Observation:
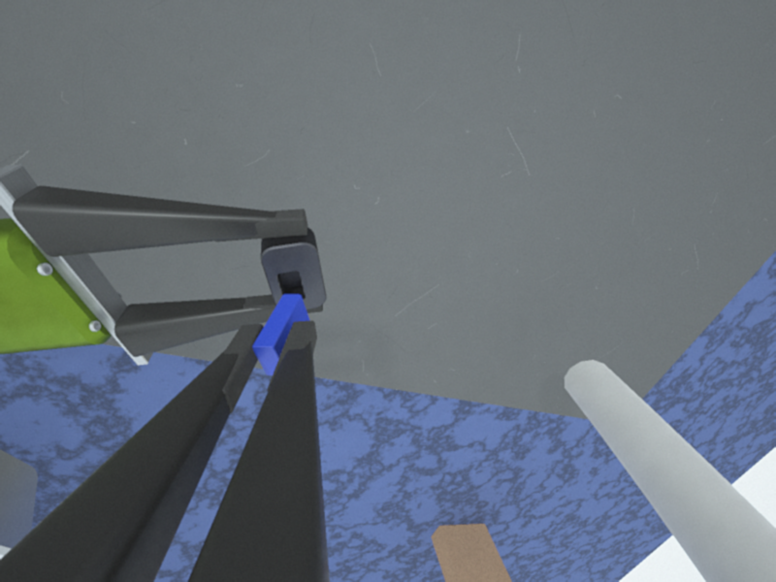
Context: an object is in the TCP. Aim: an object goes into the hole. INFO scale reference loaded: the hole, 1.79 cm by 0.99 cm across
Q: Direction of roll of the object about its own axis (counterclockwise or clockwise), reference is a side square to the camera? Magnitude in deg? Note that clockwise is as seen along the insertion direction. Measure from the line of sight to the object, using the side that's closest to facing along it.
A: 36° counterclockwise

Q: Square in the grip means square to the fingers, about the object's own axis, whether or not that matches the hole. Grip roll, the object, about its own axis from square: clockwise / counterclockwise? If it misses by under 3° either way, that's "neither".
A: Counterclockwise

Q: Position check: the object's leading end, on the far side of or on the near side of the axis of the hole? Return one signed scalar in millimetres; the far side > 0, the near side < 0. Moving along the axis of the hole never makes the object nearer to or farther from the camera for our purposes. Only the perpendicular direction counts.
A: 3

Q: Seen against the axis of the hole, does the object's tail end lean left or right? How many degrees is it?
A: 22° left

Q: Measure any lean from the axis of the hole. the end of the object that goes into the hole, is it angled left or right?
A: right

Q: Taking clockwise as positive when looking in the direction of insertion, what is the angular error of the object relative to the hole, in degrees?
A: -6°

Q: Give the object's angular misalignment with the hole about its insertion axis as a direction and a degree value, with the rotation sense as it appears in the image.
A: anticlockwise 6 deg

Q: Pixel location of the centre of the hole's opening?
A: x=291, y=287

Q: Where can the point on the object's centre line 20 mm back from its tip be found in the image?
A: x=280, y=340

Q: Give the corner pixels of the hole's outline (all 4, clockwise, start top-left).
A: x=276, y=274, x=298, y=270, x=305, y=299, x=285, y=303

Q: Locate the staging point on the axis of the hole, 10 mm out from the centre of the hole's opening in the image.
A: x=292, y=301

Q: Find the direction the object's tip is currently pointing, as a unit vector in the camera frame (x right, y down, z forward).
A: [0.11, -0.62, 0.78]

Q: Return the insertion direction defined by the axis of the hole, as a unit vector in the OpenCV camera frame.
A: [-0.27, -0.63, 0.73]

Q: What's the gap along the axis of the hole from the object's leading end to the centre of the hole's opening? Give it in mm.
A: 12 mm

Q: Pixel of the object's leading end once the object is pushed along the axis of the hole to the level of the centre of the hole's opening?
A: x=295, y=291
